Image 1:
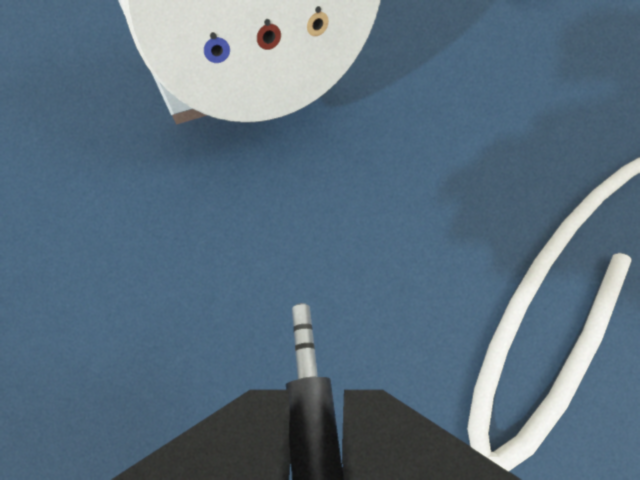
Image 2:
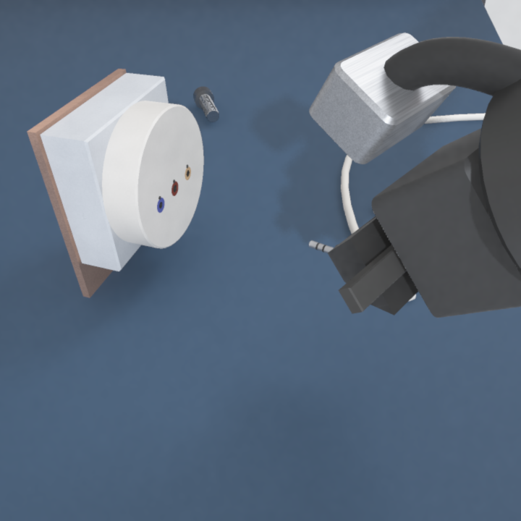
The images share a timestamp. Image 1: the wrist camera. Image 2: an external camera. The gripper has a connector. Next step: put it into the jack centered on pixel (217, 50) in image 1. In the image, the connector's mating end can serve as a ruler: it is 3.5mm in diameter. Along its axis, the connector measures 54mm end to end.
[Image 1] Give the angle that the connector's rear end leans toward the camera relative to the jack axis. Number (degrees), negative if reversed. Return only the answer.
7
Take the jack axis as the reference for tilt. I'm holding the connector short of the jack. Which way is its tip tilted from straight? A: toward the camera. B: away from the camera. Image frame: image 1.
B
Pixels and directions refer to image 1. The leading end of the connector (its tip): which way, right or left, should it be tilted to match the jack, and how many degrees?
Left, 16°
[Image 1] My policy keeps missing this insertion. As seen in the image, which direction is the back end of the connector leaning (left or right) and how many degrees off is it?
Left, 16 degrees
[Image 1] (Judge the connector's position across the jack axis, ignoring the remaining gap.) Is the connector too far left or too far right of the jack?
left
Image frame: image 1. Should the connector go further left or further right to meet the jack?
right
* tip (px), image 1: (300, 305)
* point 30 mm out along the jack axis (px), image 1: (249, 114)
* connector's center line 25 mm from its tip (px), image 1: (315, 457)
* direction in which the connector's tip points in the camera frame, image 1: [-0.12, -0.83, 0.55]
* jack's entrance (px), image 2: (160, 205)
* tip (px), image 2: (309, 243)
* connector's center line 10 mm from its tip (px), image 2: (328, 249)
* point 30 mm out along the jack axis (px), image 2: (213, 214)
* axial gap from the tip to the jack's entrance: 83.0 mm
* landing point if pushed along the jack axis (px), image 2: (154, 214)
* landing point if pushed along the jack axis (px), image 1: (193, 59)
